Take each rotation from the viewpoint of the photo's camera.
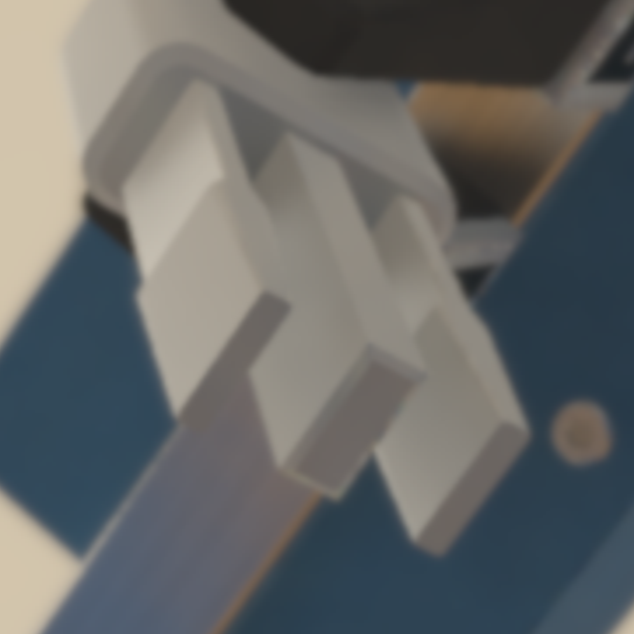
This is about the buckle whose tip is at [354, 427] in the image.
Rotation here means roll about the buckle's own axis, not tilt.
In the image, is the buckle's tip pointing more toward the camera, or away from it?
toward
